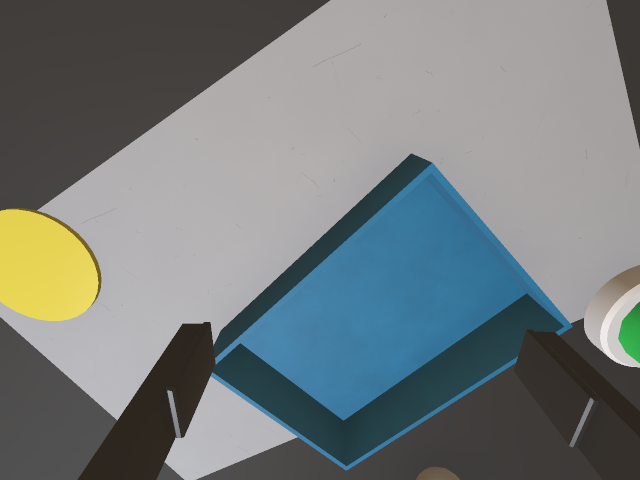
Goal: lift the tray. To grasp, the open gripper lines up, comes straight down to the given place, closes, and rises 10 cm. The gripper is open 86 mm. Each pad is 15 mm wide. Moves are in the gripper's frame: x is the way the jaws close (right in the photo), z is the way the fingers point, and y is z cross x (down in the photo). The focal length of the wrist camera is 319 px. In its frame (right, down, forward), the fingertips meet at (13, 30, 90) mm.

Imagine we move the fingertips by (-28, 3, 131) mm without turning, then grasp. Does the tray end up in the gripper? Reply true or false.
false

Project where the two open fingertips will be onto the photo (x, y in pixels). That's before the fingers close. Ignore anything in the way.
(235, 214) and (363, 217)

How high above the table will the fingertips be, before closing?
26 mm

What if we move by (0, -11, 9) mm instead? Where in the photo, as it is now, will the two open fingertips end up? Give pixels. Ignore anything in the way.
(219, 291) and (511, 298)

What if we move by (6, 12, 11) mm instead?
(245, 350) and (508, 356)

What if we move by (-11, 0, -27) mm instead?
(116, 429) and (538, 439)

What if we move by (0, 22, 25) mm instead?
(240, 345) and (466, 350)

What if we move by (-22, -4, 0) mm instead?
(131, 329) and (441, 336)

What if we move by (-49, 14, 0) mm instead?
(53, 375) and (341, 382)

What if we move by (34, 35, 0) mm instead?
(331, 431) and (597, 437)
